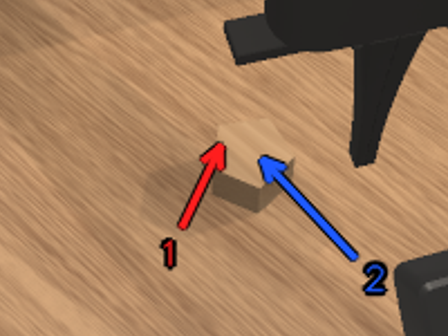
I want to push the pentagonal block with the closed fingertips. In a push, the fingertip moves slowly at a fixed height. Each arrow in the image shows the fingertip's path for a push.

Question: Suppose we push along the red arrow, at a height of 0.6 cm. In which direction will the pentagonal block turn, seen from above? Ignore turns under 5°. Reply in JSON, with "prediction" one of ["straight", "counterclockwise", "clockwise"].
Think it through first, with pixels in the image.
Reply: The push goes from (182, 225) to (220, 147).
In the image, it goes mostly up.
The center of mass is at (250, 164). Projected to the push's height, it's at (249, 170).
The push's line passes left of the center of mass.
Pushing up, left of the center of mass, turns it clockwise.
Answer: {"prediction": "clockwise"}
